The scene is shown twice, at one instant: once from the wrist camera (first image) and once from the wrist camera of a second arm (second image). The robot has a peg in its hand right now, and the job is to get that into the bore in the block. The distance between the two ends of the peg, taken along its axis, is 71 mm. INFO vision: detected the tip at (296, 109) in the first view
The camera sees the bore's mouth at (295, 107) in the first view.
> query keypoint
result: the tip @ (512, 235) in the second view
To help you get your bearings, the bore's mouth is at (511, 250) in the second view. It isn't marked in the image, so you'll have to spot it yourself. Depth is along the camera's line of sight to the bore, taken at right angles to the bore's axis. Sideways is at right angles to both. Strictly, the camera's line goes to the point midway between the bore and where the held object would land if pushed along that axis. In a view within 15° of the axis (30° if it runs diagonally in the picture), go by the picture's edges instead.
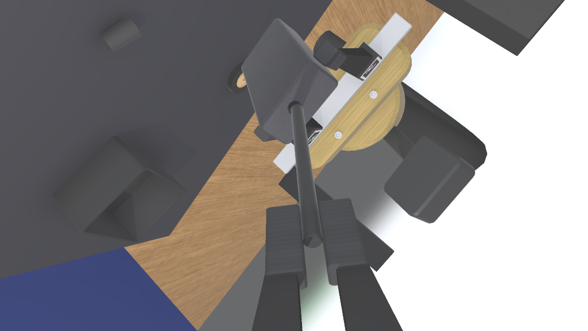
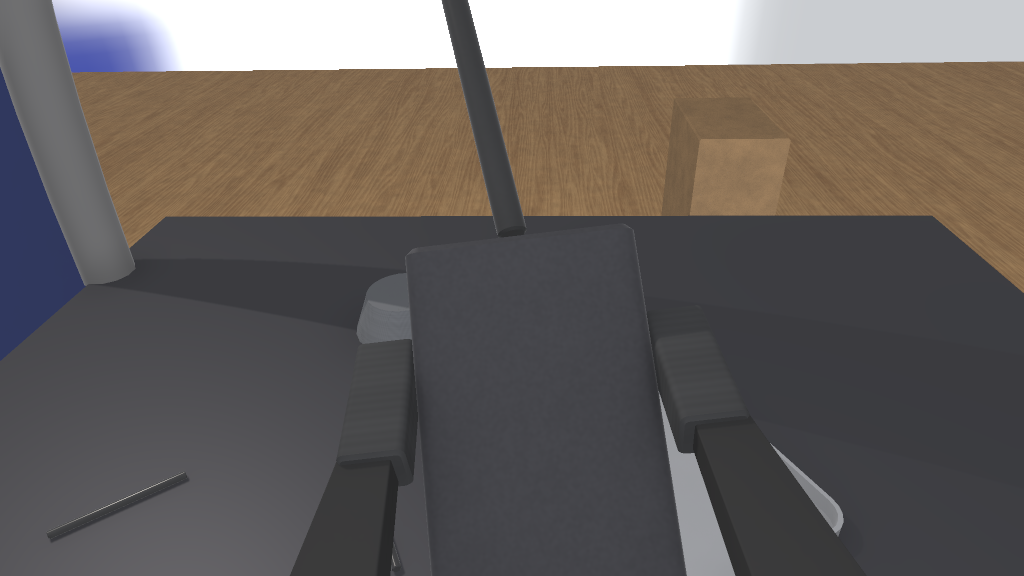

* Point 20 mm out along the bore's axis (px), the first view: (307, 131)
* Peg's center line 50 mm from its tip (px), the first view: (306, 188)
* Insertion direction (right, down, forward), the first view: [-0.22, -0.55, 0.80]
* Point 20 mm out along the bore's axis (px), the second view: (497, 134)
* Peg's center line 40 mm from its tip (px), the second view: (463, 36)
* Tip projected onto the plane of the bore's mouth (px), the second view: (514, 250)
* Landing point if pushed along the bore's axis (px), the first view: (295, 106)
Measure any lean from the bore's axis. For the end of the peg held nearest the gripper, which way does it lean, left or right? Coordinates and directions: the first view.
left
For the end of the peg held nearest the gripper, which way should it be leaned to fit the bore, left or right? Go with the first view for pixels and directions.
right
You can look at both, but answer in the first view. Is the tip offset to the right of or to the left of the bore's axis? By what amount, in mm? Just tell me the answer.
Right, 0.4 mm
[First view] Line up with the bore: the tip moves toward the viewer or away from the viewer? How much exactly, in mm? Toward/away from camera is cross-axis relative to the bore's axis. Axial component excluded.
Away, 0.4 mm
